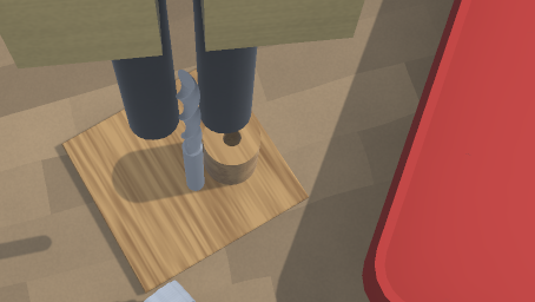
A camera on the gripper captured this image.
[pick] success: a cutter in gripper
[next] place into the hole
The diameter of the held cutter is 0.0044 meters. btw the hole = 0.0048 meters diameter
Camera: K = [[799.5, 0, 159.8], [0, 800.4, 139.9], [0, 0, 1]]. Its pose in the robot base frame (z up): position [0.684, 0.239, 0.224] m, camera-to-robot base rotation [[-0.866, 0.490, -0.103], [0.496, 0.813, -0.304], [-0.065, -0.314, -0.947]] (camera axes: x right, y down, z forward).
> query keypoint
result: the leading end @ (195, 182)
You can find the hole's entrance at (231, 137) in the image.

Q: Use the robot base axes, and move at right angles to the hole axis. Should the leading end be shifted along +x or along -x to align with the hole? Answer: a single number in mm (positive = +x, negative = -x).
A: -15.8

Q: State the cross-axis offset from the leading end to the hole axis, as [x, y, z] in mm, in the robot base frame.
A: [-15.8, -8.2, 0.0]

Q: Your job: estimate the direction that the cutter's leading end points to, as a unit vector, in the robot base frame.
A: [0.00, 0.00, -1.00]

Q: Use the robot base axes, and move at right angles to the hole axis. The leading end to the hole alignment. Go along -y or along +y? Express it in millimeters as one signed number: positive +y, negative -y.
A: -8.2

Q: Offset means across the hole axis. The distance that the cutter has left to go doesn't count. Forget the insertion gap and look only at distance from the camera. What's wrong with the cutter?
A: Too close to the camera.

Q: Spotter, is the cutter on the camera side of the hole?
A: Yes

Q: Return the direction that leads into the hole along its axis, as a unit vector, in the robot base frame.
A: [0.00, 0.00, -1.00]

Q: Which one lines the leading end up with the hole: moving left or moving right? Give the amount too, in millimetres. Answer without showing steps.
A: 9.3 mm right

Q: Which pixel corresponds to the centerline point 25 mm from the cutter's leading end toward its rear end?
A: (192, 152)

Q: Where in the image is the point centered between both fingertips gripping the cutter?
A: (189, 117)

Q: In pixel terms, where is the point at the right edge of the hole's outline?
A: (240, 137)

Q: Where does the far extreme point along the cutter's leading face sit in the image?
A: (195, 175)

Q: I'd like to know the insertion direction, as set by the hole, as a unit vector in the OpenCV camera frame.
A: [0.07, 0.31, 0.95]

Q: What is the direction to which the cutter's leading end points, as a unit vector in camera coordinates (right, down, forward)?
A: [0.07, 0.31, 0.95]

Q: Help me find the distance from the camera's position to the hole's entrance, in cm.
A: 21.3 cm

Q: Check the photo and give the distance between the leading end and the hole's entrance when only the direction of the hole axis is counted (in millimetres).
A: 10.1

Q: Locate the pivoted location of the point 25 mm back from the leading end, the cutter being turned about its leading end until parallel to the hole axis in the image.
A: (192, 152)

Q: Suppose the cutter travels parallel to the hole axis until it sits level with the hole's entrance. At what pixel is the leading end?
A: (196, 193)

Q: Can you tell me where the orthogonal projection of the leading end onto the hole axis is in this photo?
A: (232, 124)
